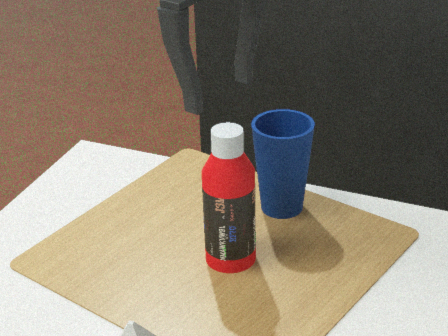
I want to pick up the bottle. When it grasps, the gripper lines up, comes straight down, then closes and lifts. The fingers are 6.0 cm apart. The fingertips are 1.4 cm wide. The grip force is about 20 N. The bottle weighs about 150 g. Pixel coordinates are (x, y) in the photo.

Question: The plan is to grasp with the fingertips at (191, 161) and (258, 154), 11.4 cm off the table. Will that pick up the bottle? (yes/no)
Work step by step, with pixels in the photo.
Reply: Way in: clear.
The fingers overlap it by 2.5 cm from their tips.
Width at the pads: 2.9 cm
Once gripped, the pads press on it about 30° from head-on.
Weight: about 150 g
Center of mass: (229, 206), 0.5 cm horizontally from the middle of where it's gripped
The pads can hold that.
Answer: yes
